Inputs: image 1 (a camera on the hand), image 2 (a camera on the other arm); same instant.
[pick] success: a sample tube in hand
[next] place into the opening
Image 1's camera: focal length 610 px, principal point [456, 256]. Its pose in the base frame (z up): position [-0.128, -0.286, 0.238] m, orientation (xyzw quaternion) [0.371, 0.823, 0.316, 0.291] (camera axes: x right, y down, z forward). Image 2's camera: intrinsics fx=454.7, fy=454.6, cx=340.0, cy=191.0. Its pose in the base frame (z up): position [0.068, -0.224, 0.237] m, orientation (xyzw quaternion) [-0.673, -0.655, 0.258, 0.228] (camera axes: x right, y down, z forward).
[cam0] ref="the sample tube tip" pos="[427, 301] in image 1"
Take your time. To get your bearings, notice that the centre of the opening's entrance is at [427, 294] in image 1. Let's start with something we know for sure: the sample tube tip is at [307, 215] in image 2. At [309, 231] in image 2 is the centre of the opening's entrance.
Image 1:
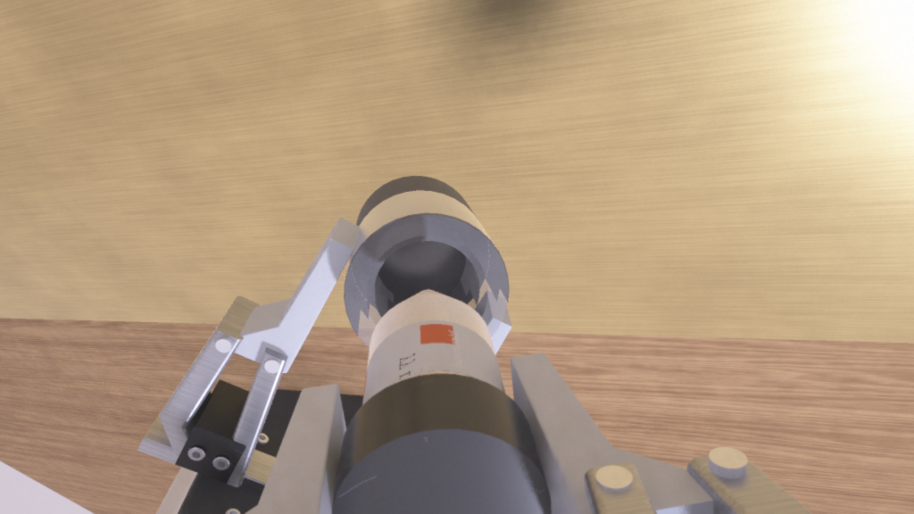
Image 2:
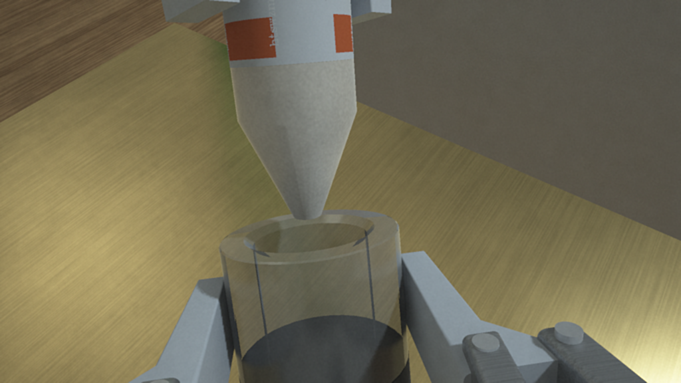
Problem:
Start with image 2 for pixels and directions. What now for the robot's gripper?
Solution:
Swing the sample tube's rear end 6° away from the camera, pivoting on its tip. Then push it straight in.
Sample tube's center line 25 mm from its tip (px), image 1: [431, 349]
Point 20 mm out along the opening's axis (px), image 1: [433, 322]
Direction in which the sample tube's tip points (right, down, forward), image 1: [-0.07, -0.38, 0.92]
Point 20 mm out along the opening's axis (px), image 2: [300, 153]
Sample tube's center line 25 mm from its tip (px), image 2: [297, 115]
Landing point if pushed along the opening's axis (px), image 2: [309, 231]
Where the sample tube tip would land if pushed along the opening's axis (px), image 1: [426, 296]
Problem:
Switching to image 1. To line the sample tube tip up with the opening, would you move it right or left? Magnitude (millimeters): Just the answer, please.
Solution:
0.3 mm right
